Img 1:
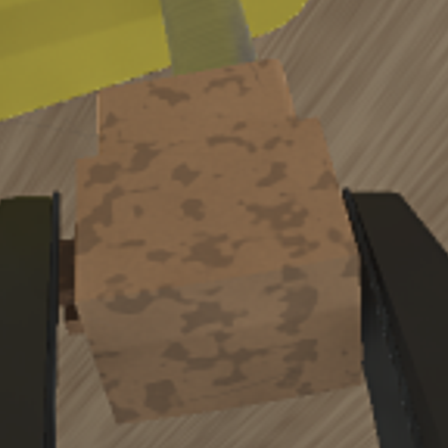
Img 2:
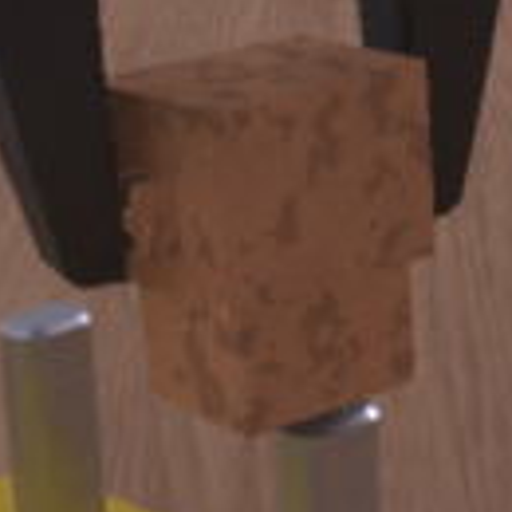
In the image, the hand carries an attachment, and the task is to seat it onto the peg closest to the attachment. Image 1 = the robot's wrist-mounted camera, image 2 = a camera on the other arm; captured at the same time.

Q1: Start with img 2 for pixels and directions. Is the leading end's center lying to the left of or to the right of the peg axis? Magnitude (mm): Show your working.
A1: Leading end at [283, 386], peg at [327, 409]
Gap along the axis ≈ 3.0 mm
Pushed straight on, it lands at [284, 412]
Its miss has a component of 43.2 px to the left
Scale that way ≈ 9.36 px/mm
Offset = 43.2 / 9.36 = 4.6 mm
Final answer: 4.6 mm left
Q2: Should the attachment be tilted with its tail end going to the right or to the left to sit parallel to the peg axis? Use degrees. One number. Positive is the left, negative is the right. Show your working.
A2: Leading end at [283, 386]
30 mm back along its center line: [259, 109]
If it were straight, that would be at [272, 109]
The difference has a component of 13.2 px to the left
At about 9.93 px/mm, that's 13.2 / 9.93 = 1.3 mm
Its tail end leans asin(1.3 / 30) = 2° that way, so its leading end points to the right
Final answer: -2
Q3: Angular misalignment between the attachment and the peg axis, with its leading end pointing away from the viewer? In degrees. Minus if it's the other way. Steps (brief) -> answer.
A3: Leading end at [283, 386]
30 mm back along its center line: [259, 109]
If it were straight, that would be at [272, 109]
The difference has a component of 1.3 px away from the viewer
At about 2.49 px/mm, that's 1.3 / 2.49 = 0.5 mm
Its tail end leans asin(0.5 / 30) = 1° that way, so its leading end points toward the viewer
Final answer: -1
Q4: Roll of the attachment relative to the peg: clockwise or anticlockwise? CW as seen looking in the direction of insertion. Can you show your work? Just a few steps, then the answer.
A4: Across its leading end, its midline runs from [196, 415] to [366, 358]
Matched to the peg, that would run from [207, 419] to [354, 354]
So it's rolled about 9° clockwise
Final answer: clockwise
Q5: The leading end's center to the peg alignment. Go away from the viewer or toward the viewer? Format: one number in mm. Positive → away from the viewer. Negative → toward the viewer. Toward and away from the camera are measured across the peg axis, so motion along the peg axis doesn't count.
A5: 0.3
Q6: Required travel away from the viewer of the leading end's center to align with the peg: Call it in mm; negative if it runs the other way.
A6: 0.3
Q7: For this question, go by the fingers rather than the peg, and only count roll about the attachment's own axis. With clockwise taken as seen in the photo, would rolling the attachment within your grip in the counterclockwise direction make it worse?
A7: Yes
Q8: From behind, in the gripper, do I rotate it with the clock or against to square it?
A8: with
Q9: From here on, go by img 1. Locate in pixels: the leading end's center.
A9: [198, 132]
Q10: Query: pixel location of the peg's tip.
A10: [228, 125]
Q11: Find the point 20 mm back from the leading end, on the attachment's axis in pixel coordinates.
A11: [215, 249]
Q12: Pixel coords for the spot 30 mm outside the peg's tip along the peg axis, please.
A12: [268, 309]
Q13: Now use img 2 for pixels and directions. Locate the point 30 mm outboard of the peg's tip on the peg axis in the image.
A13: [319, 136]
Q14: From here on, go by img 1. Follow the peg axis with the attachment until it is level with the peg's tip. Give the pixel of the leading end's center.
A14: [195, 117]
